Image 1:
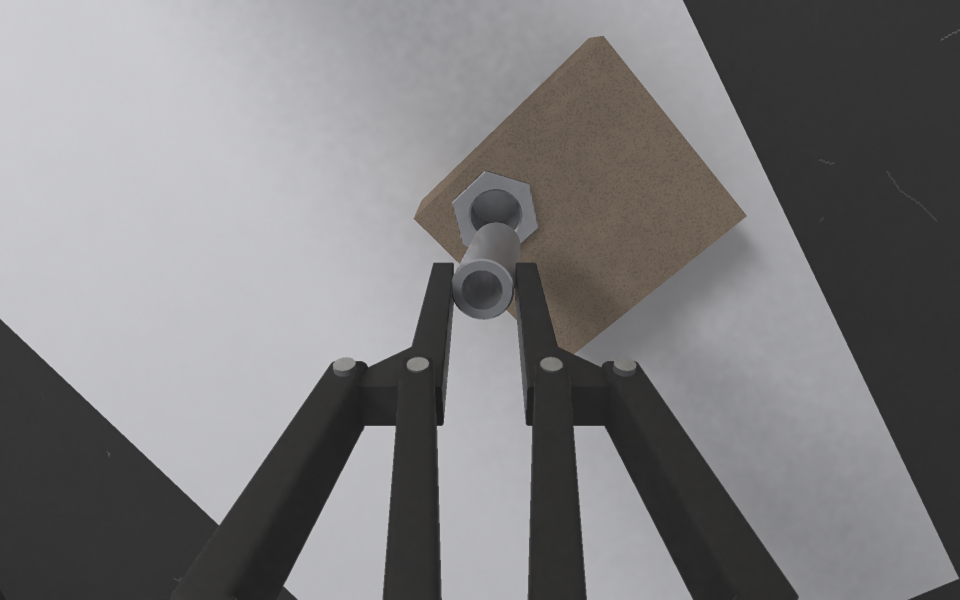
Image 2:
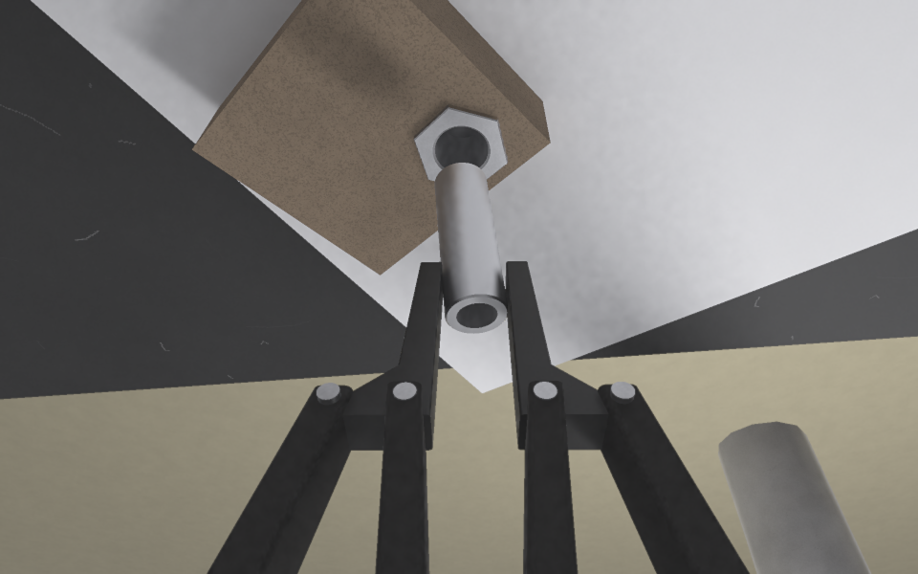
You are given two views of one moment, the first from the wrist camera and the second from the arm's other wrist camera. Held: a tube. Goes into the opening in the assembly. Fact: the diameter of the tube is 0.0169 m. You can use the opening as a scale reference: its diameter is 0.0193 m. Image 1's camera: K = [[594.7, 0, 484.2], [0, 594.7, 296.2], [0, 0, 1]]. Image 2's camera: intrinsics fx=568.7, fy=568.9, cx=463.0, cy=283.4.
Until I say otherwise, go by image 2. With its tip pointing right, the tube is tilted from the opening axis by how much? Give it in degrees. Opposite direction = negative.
-5.3
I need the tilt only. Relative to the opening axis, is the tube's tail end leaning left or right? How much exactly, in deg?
5.3° right
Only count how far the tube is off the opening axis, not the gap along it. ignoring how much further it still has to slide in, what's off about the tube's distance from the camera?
it's too close
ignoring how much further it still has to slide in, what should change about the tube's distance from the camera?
make it farther
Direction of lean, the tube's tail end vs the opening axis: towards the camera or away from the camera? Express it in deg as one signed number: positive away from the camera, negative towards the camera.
4.7
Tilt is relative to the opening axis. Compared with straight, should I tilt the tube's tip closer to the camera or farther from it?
Farther from the camera.
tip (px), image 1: (496, 246)
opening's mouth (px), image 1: (495, 215)
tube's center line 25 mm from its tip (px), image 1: (490, 263)
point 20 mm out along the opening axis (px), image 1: (496, 230)
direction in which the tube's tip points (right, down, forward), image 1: [0.09, -0.30, 0.95]
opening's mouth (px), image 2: (461, 151)
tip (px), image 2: (460, 183)
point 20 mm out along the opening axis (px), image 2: (460, 184)
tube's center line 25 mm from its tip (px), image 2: (467, 239)
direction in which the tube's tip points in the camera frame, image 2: [-0.08, -0.76, 0.64]
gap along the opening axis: 25.8 mm
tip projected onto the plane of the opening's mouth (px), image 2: (461, 141)
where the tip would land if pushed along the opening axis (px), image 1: (495, 226)
